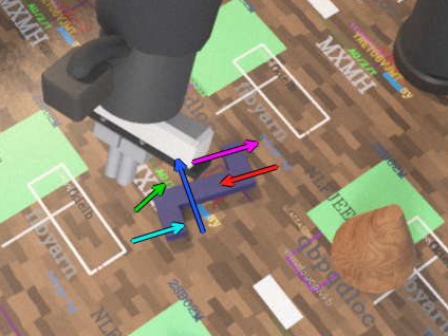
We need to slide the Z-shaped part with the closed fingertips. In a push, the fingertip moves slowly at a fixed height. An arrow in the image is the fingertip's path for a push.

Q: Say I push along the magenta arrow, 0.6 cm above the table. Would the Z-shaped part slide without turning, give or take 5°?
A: No
